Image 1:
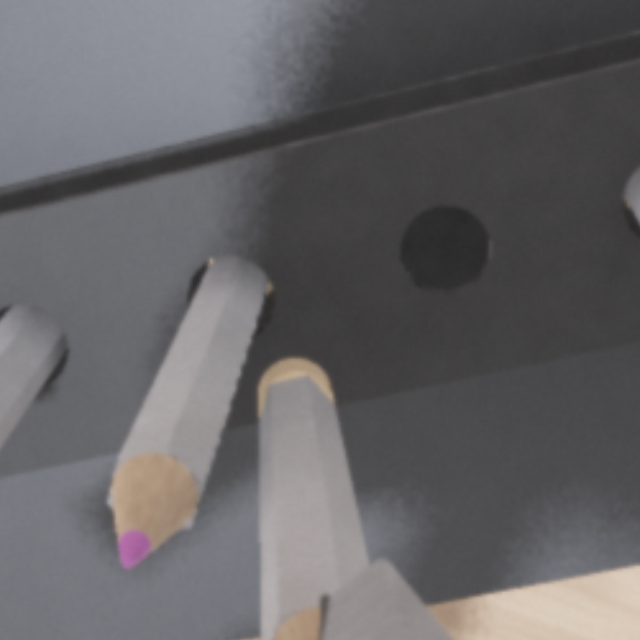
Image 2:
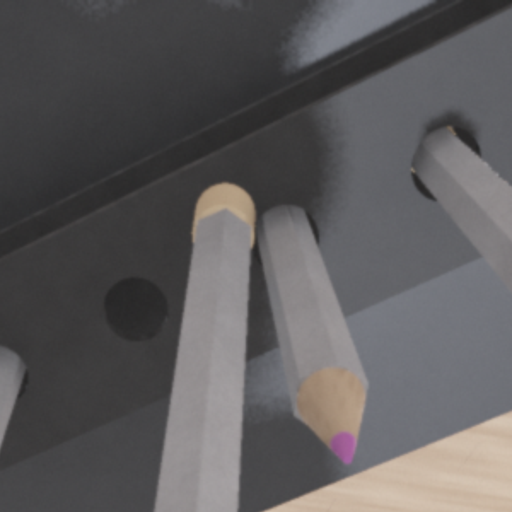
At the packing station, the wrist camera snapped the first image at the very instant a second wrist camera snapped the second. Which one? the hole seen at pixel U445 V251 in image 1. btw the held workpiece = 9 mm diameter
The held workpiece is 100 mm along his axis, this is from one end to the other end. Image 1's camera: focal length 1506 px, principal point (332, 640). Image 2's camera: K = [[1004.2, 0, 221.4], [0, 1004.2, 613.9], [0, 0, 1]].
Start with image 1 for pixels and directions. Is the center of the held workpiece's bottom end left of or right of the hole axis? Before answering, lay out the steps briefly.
Leading end at (294, 393), hole at (445, 251)
Gap along the axis ≈ 9.7 mm
Pushed straight in, it lands at (299, 368)
Its miss has a component of 134.3 px left
Scale that way ≈ 7.96 px/mm
Offset = 134.3 / 7.96 = 16.9 mm
=> Left

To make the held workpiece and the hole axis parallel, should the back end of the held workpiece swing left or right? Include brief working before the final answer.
Leading end at (294, 393)
50 mm back along its center line: (307, 510)
If it were straight, that would be at (257, 568)
The difference has a component of 46.1 px right
At about 10.81 px/mm, that's 46.1 / 10.81 = 4.3 mm
Its back end leans asin(4.3 / 50) = 5° that way, so its leading end points left
=> Left

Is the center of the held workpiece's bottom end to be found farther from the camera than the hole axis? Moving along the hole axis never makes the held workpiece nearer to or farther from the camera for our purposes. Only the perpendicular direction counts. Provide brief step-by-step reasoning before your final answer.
Image 1: leading end at (294, 393), hole at (445, 251)
Image 2: leading end at (225, 211), hole at (135, 310)
Let g be the gap along the axis, d the offset away from image 1's camera, and s the offset to the right in image 1
s ≈ -16.9 mm
In image 1 it looks 15.0 mm out along the axis: 0.24 g + 0.95 d + 0.18 s = 15.0
In image 2 it looks -16.1 mm out along the axis: 0.33 g - 0.91 d + 0.26 s = -16.1
Solving: g = 10.0 mm, d = 16.5 mm
=> Yes

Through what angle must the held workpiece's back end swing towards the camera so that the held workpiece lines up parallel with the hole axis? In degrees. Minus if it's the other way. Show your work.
Leading end at (294, 393)
50 mm back along its center line: (307, 510)
If it were straight, that would be at (257, 568)
The difference has a component of 59.2 px closer to the camera
At about 9.85 px/mm, that's 59.2 / 9.85 = 6.0 mm
Its back end leans asin(6.0 / 50) = 7° that way, so its leading end points farther from the camera
=> -7
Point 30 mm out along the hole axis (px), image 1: (450, 320)
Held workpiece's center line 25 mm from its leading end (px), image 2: (218, 285)
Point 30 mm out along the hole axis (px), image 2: (127, 380)
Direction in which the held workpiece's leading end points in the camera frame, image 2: [0.04, -0.69, 0.73]
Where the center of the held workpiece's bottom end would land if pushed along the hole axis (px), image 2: (223, 195)
